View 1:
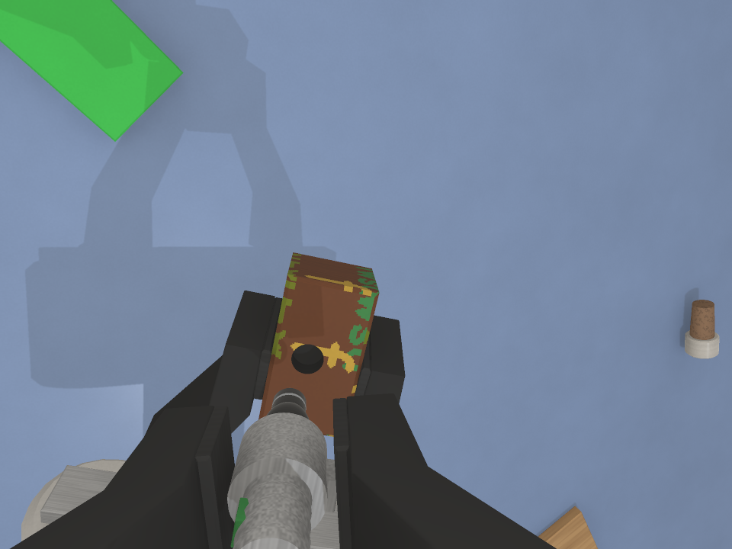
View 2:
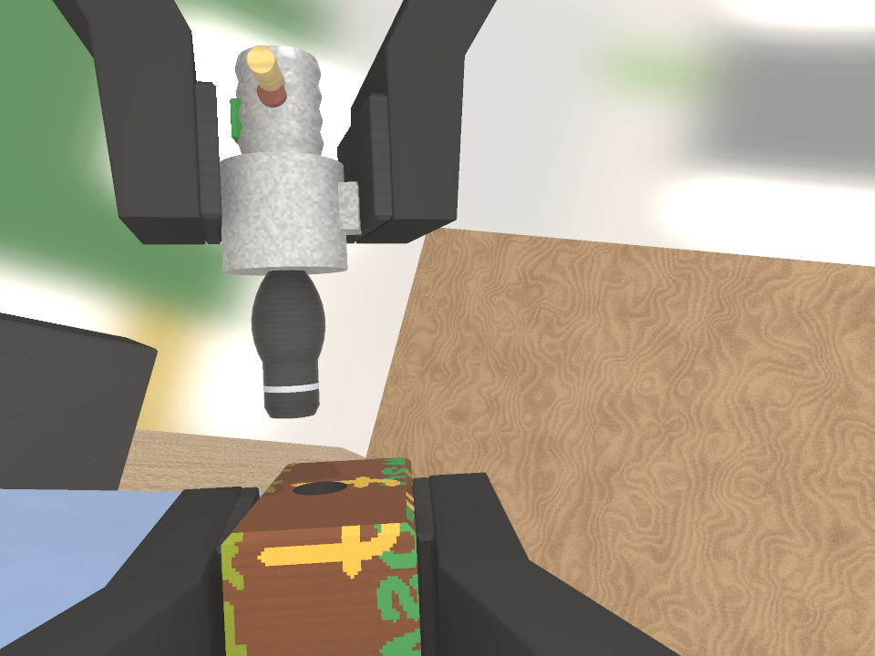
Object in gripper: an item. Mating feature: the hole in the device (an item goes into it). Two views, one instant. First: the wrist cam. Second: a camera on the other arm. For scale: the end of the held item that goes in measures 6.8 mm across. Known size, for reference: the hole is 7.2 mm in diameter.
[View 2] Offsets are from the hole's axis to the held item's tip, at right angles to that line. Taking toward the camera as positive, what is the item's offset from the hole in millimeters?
4.6 mm
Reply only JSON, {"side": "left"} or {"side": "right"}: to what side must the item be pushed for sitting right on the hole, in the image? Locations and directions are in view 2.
{"side": "right"}
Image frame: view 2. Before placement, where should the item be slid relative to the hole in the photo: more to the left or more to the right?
It should be slid more to the right.
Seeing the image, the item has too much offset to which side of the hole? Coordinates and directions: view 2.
The left
